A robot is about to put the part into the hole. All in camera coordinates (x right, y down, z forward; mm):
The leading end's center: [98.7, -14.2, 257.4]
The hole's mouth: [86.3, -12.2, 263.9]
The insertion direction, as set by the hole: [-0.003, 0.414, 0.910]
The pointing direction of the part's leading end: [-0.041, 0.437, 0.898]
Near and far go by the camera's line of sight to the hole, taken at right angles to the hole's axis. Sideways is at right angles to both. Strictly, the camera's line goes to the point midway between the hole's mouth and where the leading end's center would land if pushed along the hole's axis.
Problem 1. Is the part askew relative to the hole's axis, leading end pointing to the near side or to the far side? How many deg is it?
Near side, 3°
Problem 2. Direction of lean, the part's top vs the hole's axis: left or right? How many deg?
Right, 1°
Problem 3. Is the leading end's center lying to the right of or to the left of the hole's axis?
Right
